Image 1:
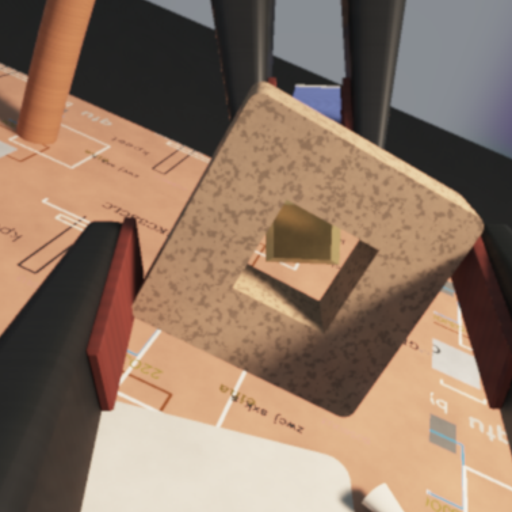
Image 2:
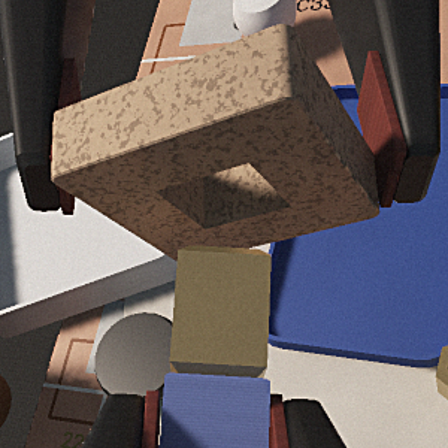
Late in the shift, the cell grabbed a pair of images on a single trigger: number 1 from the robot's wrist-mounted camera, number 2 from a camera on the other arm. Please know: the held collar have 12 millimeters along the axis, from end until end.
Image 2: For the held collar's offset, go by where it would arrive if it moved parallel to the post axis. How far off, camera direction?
2.6 mm too close to the camera.
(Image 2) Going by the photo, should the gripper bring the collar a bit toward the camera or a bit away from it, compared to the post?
A bit away from the camera, 2.6 mm.
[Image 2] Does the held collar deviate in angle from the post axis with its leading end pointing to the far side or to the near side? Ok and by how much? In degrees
1° to the far side
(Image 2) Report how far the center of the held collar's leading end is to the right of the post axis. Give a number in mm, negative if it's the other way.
-0.4
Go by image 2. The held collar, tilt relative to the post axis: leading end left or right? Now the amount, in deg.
5° right
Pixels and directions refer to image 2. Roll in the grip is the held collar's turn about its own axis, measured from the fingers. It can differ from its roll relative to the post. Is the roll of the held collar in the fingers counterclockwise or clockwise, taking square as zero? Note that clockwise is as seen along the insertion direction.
clockwise
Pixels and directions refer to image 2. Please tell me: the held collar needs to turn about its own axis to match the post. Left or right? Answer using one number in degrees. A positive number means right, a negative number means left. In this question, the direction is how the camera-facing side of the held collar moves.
+29
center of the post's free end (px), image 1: (302, 232)
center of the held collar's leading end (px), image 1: (302, 241)
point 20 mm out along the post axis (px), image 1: (297, 276)
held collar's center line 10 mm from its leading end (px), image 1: (305, 263)
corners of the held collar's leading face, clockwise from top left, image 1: (257, 76), (467, 198), (341, 381), (141, 282)
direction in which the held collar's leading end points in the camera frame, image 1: [-0.04, -0.30, 0.95]
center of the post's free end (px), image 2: (223, 261)
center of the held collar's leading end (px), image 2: (224, 199)
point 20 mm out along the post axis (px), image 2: (229, 159)
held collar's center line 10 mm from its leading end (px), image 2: (222, 148)
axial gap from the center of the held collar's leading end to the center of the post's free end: 10.6 mm
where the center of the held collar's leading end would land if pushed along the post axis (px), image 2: (221, 254)
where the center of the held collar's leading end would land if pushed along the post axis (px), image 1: (305, 220)
